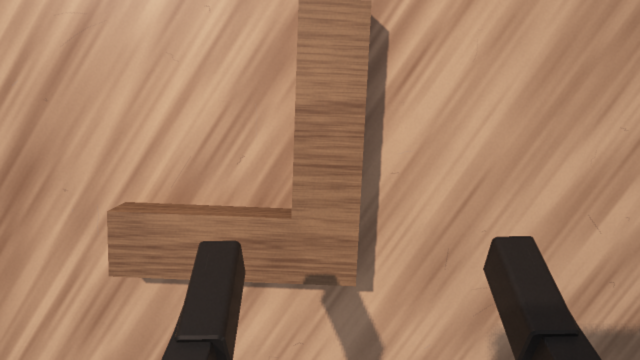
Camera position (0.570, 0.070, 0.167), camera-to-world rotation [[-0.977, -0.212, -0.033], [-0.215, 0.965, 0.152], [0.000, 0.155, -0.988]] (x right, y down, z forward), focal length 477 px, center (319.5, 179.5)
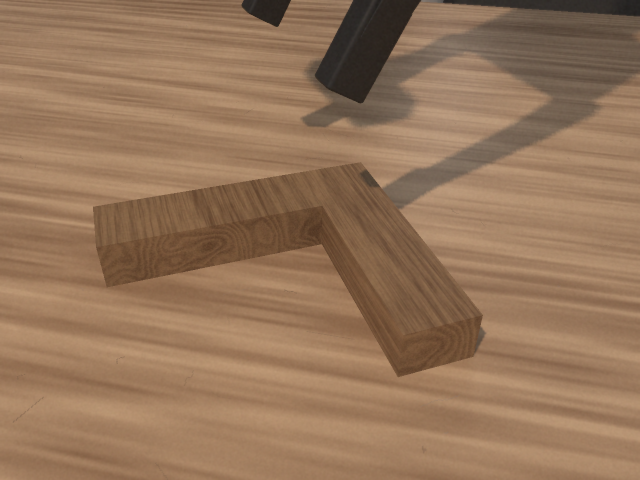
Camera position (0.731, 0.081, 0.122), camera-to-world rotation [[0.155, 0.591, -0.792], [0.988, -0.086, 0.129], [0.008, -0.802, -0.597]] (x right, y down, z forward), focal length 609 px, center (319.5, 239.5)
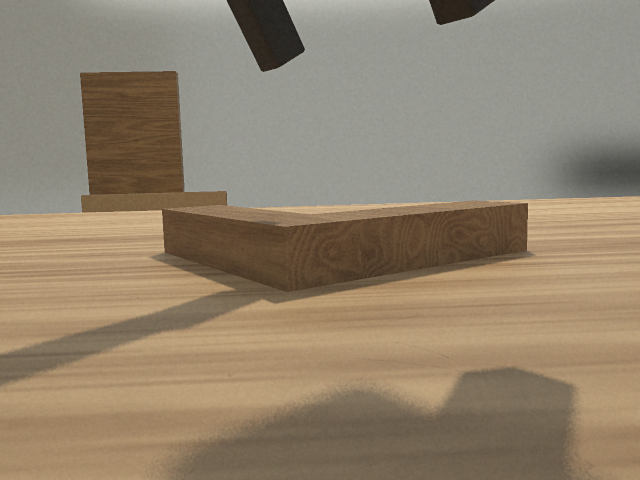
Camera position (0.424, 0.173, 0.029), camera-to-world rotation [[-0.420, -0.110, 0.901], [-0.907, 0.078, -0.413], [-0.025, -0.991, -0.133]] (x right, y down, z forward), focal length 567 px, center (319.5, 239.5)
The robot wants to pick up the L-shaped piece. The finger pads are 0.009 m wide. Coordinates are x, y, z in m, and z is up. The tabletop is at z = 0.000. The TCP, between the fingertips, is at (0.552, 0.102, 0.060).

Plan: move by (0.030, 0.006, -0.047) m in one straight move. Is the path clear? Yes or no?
No
